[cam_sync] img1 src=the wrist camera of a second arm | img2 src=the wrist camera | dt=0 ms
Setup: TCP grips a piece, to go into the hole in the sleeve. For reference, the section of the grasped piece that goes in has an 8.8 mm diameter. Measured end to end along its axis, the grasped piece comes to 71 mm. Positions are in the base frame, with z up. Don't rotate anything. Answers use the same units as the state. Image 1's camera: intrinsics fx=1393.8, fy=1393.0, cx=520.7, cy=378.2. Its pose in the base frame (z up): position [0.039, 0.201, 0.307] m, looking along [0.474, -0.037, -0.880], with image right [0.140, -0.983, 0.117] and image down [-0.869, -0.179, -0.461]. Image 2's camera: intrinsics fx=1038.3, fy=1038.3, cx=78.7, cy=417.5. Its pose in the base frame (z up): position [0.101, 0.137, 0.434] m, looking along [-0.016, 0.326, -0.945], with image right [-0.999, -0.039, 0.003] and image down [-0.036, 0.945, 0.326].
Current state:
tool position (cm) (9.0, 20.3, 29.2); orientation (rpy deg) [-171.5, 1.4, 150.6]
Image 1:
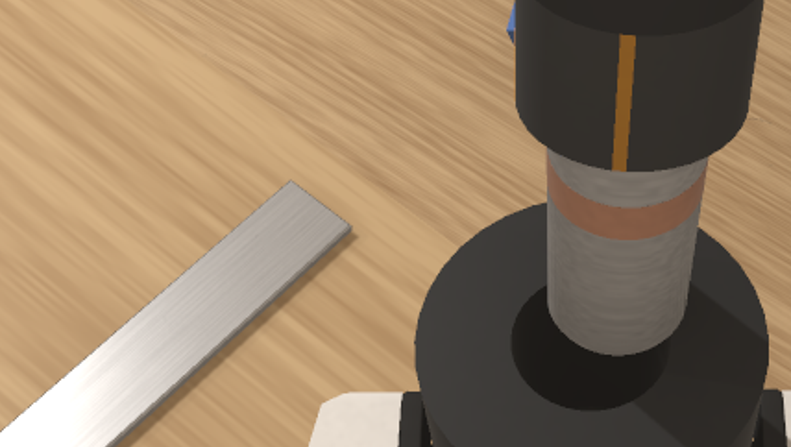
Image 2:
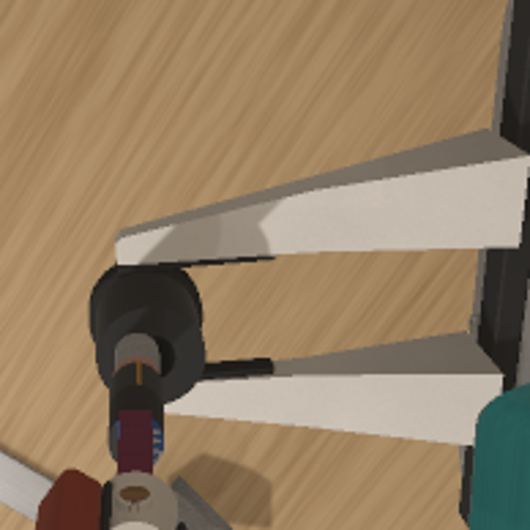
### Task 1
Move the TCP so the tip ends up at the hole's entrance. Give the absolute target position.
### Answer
(8.7, 20.4, 29.1)
